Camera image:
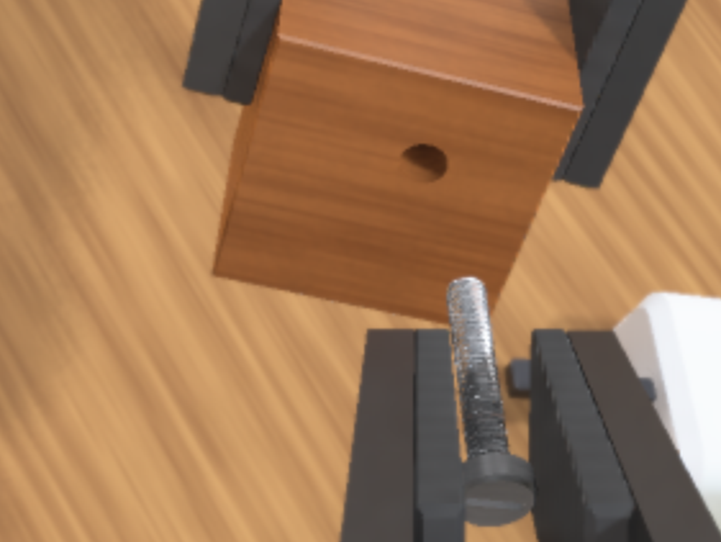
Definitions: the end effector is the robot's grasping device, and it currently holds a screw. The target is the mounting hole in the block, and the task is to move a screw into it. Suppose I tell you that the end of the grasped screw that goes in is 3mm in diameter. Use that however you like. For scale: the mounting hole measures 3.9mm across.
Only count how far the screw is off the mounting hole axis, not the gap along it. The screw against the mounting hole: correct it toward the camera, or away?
toward the camera
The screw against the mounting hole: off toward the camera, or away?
away
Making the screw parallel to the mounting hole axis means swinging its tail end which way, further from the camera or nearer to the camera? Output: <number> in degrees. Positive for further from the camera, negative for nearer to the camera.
-5
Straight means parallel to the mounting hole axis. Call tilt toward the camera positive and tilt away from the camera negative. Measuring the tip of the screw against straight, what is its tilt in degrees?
+5°
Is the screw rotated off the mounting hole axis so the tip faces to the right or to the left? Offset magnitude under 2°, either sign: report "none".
Left
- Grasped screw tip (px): (465, 289)
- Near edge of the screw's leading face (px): (465, 276)
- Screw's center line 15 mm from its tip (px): (488, 455)
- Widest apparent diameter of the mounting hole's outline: 50 px
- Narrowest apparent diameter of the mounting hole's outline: 39 px
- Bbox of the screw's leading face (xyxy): [445, 275, 485, 303]
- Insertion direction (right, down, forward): [-0.01, -0.62, 0.79]
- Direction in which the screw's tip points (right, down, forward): [-0.09, -0.67, 0.73]
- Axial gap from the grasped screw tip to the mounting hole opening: 11 mm
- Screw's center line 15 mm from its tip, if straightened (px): (470, 445)
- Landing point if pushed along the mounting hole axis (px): (462, 198)
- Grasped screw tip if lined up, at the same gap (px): (423, 254)
